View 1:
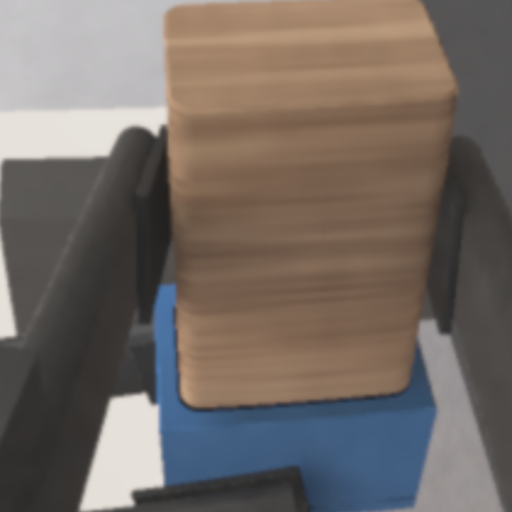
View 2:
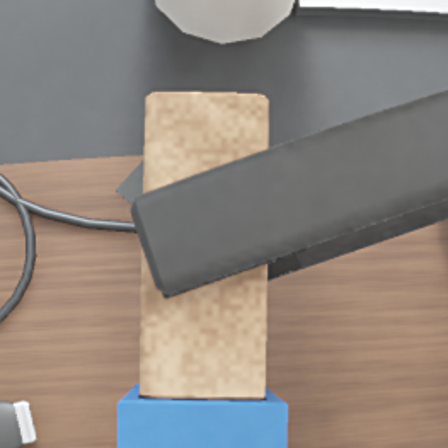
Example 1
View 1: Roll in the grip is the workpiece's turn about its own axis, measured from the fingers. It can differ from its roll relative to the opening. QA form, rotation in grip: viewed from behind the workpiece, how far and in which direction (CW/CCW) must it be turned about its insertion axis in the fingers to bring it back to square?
8° CW
